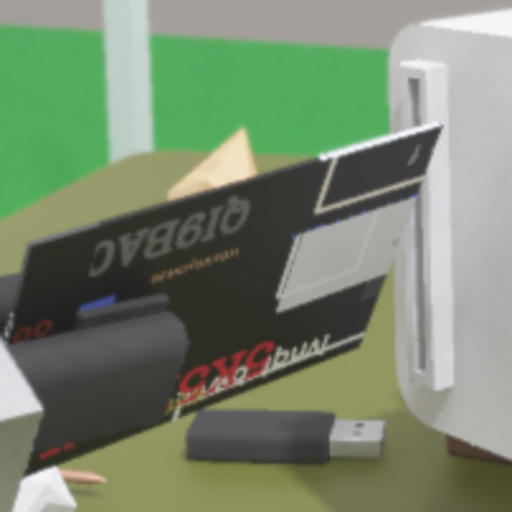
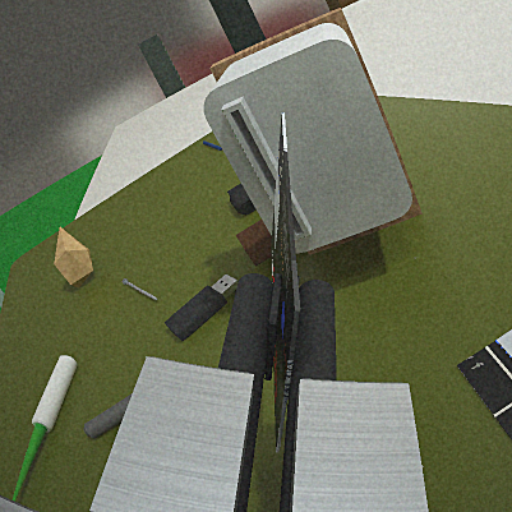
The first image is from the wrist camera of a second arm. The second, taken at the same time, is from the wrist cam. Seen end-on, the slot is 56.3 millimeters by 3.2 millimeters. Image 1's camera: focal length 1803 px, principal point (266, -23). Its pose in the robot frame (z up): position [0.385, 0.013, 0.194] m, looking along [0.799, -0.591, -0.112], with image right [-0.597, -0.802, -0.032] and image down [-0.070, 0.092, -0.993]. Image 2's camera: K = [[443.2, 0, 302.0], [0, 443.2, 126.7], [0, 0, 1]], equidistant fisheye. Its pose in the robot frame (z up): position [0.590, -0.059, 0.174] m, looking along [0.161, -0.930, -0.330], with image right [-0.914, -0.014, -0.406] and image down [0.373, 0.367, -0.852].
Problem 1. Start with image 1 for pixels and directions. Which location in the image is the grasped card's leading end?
(399, 238)
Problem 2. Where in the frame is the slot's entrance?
(416, 227)
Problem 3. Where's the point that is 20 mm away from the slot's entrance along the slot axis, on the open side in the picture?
(333, 246)
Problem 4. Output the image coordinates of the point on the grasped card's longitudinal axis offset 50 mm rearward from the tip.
(182, 313)
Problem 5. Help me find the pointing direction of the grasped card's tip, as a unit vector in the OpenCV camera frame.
[0.76, -0.15, 0.63]
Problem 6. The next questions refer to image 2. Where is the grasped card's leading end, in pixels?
(277, 183)
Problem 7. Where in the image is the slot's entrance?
(268, 176)
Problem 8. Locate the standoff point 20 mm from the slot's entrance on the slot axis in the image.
(263, 205)
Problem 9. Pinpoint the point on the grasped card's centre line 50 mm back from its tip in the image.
(280, 280)
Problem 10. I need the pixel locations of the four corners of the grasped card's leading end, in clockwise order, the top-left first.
(281, 115), (284, 115), (273, 240), (271, 240)
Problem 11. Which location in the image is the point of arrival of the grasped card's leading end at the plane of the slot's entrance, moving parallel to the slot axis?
(278, 173)
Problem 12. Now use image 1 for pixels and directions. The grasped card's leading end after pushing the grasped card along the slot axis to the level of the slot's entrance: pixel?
(430, 231)
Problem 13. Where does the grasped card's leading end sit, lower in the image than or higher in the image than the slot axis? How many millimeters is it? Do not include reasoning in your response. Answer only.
Lower, 1.3 mm
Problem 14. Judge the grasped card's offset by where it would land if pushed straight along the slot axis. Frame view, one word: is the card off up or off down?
down
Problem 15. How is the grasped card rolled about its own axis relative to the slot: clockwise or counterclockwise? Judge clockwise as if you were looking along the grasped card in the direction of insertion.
Clockwise
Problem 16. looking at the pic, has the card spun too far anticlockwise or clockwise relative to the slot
clockwise
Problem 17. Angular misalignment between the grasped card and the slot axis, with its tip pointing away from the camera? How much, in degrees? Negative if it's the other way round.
2
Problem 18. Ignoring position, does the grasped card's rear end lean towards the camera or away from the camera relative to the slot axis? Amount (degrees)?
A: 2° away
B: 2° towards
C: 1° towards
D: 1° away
B
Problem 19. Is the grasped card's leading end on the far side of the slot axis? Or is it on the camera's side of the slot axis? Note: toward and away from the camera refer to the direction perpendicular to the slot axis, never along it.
Camera's side
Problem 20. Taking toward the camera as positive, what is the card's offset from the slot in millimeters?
3.7 mm
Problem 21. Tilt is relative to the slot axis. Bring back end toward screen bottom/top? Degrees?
Toward screen top, 4°
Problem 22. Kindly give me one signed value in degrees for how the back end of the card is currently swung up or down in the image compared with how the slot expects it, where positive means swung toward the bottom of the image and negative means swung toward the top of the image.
+4°
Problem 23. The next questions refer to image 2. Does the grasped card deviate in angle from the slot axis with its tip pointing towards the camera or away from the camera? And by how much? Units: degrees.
Towards, 1°
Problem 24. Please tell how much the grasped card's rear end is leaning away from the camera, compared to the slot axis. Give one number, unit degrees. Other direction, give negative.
1
